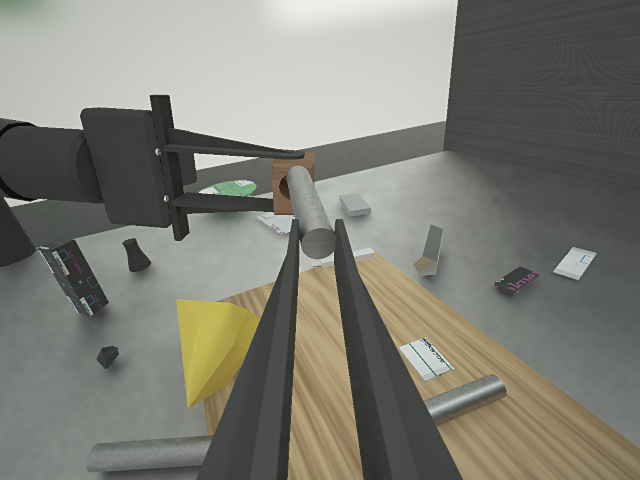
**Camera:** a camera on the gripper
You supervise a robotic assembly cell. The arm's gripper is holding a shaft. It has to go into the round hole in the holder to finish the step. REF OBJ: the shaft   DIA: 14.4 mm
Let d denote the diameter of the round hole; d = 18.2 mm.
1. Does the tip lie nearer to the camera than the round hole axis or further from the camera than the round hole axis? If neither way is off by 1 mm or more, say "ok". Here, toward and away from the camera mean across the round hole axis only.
nearer
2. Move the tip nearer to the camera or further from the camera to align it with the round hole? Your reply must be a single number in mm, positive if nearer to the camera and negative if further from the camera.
-9.7
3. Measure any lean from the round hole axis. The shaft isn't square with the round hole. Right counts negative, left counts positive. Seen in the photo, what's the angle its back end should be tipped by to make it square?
8°
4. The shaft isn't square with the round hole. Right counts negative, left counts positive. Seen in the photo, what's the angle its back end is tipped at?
-8°
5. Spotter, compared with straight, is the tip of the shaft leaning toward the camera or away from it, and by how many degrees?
Toward the camera, 3°
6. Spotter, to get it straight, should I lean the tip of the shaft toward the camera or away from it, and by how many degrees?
Away from the camera, 3°
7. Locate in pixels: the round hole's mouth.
x=292, y=187
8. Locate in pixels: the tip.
x=298, y=177
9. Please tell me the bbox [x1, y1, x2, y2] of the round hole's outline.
[279, 173, 306, 200]
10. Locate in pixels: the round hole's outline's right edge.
x=306, y=189
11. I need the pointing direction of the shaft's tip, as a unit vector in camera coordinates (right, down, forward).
[-0.15, -0.50, 0.85]
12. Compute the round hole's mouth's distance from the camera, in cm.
20.6 cm
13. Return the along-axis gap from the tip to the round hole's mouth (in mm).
9.4
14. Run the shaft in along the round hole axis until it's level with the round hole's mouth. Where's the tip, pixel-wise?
x=298, y=173
